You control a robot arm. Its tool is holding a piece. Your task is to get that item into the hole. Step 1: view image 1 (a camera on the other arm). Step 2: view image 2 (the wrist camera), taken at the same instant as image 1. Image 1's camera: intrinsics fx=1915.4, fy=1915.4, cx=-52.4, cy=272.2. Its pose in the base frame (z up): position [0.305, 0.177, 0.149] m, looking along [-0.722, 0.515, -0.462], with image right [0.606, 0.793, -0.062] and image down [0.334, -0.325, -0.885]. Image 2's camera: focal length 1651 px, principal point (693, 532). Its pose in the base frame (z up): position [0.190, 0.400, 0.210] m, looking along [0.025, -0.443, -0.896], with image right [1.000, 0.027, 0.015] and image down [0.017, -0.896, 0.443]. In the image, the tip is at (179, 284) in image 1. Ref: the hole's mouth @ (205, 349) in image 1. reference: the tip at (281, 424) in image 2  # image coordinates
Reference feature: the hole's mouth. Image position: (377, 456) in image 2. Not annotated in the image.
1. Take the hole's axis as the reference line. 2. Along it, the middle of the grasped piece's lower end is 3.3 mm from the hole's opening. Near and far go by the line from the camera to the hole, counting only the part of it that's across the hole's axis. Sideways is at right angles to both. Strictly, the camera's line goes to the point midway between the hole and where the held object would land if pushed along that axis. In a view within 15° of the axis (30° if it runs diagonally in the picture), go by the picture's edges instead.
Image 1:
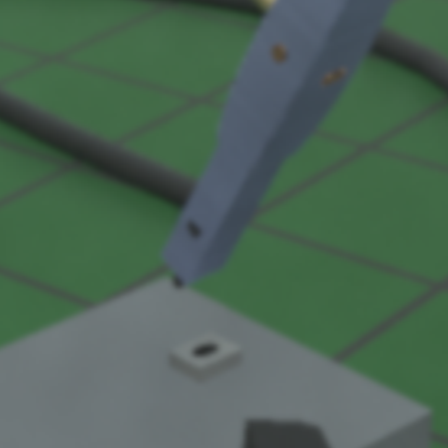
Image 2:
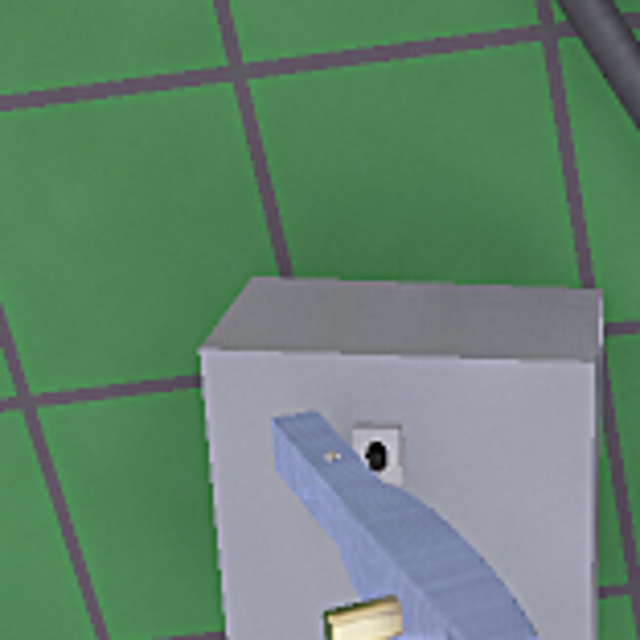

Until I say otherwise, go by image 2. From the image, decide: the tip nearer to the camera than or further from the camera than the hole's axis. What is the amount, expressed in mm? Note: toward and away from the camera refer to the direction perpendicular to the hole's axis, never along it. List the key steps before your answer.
Image 2: tip at (281, 424), hole at (377, 456)
Image 1: tip at (179, 284), hole at (205, 349)
Let g be the gap along the axis, d the offset away from image 2's camera, and s the offset to the right in image 2
s ≈ -11.4 mm
In image 2 it looks 0.5 mm out along the axis: 0.43 g + 0.9 d + 0.06 s = 0.5
In image 1 it looks 8.4 mm out along the axis: 0.87 g - 0.16 d - 0.48 s = 8.4
Solving: g = 3.3 mm, d = -0.3 mm
=> 0.3 mm nearer
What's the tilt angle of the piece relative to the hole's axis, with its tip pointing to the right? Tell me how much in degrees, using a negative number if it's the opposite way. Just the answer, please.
-27
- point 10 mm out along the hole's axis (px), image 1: (205, 278)
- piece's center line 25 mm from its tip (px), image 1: (248, 159)
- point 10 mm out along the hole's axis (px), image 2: (363, 492)
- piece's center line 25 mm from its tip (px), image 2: (360, 513)
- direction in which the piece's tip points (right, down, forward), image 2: [-0.51, -0.42, 0.75]
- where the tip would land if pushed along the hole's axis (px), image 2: (287, 413)
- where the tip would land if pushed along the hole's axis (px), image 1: (180, 307)
